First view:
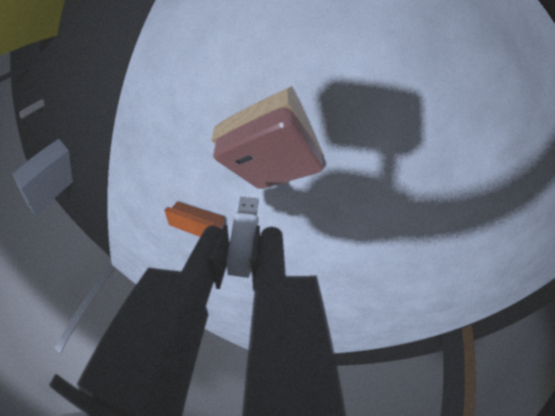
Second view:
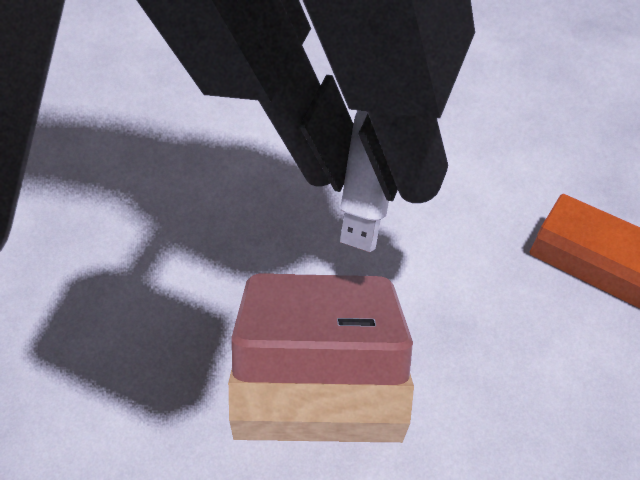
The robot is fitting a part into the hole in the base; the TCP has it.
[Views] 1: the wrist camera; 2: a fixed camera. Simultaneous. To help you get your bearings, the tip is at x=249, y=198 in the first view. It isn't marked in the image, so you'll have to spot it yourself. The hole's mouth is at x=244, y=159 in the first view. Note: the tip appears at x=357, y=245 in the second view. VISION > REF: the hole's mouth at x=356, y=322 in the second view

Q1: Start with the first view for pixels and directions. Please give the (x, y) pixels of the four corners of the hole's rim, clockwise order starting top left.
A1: x=234, y=161, x=249, y=154, x=253, y=158, x=239, y=164
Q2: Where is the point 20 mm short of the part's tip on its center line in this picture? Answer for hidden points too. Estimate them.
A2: x=244, y=228
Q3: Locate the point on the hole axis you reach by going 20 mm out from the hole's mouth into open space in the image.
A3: x=241, y=186
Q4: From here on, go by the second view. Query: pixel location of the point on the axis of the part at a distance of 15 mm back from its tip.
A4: x=364, y=204
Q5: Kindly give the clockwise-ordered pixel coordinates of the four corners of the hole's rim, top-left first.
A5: x=337, y=318, x=373, y=319, x=375, y=326, x=338, y=325
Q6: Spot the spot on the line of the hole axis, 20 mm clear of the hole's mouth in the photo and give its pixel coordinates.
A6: x=359, y=269
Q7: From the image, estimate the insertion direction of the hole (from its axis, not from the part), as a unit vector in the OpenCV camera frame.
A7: [-0.03, 0.94, 0.33]
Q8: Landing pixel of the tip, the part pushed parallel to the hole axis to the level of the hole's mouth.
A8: x=353, y=311
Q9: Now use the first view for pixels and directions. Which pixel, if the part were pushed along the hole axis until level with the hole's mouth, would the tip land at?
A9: x=251, y=165
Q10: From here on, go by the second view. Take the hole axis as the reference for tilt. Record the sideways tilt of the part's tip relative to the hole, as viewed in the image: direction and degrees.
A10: Left, 6°
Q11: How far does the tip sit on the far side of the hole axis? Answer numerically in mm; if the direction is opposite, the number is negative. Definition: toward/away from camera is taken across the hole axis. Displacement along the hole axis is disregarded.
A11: 7.8
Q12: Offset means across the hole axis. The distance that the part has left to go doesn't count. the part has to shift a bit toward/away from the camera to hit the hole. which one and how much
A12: toward, 7.8 mm
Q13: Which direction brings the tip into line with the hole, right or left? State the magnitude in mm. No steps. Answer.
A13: 1.2 mm right
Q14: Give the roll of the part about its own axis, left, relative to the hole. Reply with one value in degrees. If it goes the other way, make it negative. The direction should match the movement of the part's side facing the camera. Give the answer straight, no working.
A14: 32
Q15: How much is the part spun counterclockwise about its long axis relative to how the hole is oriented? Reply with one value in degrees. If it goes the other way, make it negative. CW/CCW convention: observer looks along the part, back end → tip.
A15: -32
